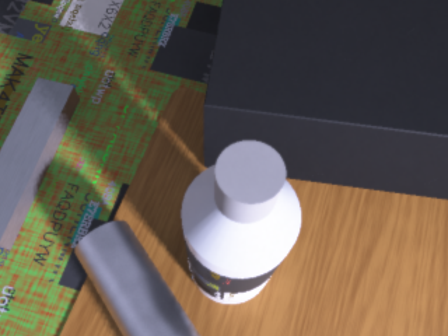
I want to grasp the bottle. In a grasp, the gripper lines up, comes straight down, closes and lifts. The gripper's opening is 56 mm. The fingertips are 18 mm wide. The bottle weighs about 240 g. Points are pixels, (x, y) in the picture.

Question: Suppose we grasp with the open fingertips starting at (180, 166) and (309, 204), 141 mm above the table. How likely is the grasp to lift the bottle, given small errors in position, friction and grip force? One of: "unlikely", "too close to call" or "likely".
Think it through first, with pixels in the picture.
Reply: Way in: clear.
The fingers overlap it by 10 mm from their tips.
Width at the pads: 27 mm
Once gripped, the pads press on it head-on.
Weight: about 240 g
Center of mass: (235, 238), 2 mm horizontally from the middle of where it's gripped
The pads can hold that.
Answer: likely
